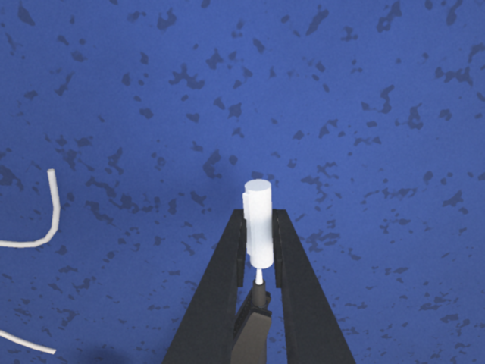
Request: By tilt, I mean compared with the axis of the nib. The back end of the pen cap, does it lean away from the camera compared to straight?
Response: No
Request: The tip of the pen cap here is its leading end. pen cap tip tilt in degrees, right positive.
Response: 3
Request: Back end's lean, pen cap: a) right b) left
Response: b
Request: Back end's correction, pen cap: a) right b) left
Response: a
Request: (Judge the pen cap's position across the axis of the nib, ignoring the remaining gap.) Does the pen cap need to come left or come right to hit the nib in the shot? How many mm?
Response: Left, 1.3 mm
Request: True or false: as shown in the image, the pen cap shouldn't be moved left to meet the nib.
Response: False
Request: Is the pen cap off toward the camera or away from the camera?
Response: toward the camera
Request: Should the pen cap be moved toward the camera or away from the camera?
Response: away from the camera
